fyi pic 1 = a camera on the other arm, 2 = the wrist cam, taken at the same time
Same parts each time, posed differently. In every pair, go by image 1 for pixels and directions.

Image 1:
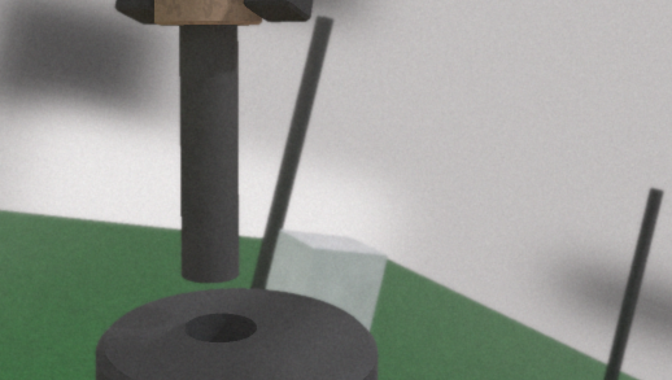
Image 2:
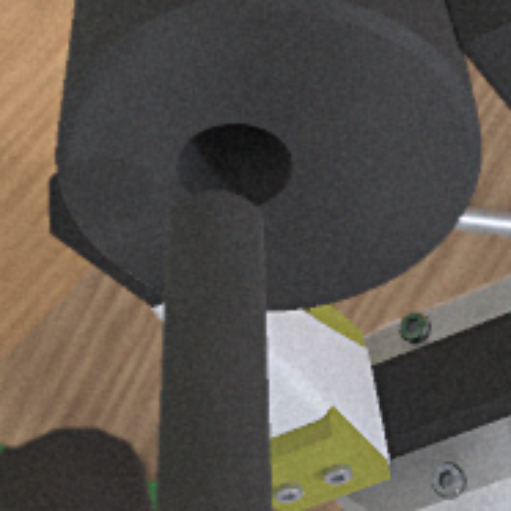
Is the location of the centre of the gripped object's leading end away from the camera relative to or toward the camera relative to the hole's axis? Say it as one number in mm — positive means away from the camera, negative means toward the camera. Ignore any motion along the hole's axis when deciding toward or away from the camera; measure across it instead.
1.2
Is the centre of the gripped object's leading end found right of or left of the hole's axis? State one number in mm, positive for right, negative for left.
-1.7
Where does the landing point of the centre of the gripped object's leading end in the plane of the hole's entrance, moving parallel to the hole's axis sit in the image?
(210, 324)

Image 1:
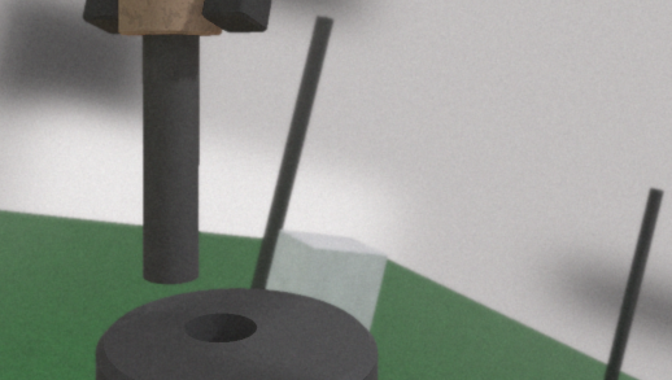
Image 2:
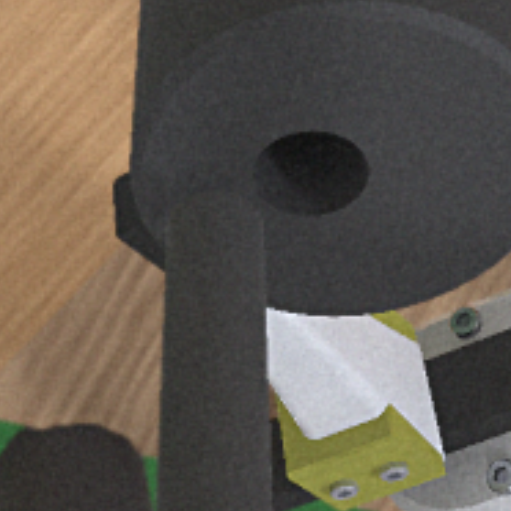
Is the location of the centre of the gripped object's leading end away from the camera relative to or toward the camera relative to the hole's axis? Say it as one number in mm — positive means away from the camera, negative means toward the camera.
5.5
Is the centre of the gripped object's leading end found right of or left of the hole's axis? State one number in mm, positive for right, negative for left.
-8.2
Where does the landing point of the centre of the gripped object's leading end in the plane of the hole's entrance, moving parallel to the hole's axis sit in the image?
(171, 316)
